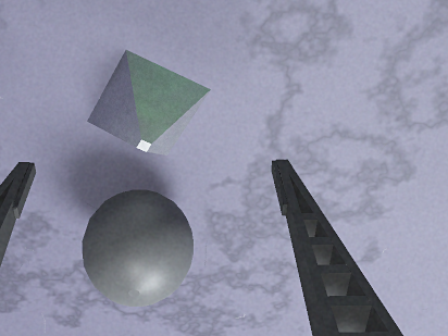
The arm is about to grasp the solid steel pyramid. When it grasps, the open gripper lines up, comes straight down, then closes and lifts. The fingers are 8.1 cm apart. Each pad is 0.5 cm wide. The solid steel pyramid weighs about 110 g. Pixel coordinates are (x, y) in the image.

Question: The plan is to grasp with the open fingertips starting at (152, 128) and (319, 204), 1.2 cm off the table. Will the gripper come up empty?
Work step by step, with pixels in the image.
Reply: Way in: a finger hits the solid steel pyramid at (146, 150).
Answer: Yes
